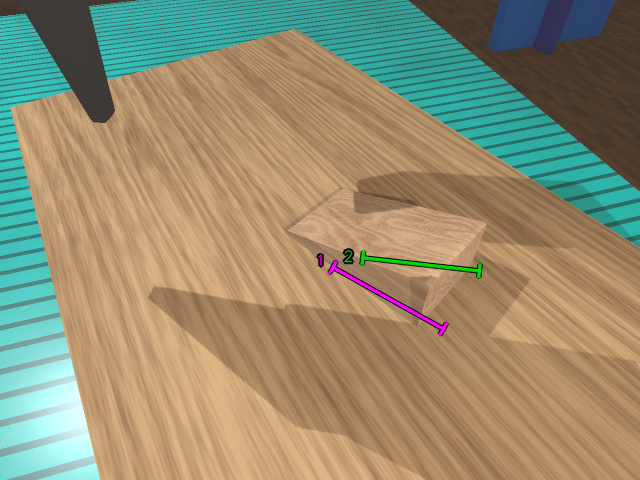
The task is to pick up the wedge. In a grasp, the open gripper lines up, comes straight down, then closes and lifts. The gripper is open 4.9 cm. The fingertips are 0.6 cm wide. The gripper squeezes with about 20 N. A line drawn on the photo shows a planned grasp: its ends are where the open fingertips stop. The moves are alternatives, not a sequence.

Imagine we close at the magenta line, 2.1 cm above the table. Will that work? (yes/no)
no

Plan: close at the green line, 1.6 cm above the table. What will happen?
A finger hits the wedge on the way in.

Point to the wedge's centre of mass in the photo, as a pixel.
(395, 247)
